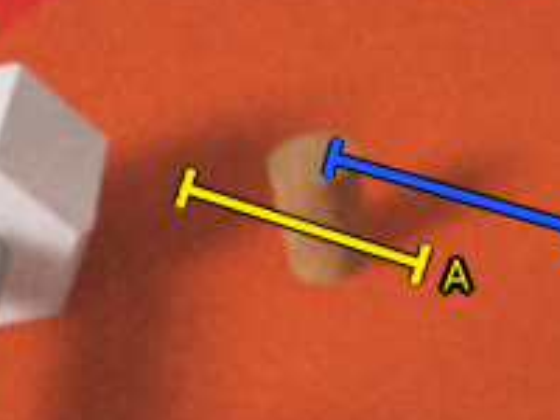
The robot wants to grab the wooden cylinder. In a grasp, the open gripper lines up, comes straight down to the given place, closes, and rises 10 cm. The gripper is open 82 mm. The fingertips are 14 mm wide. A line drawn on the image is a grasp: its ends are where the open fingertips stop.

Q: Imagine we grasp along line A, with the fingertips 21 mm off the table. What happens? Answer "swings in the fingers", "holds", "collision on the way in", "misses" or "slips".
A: holds
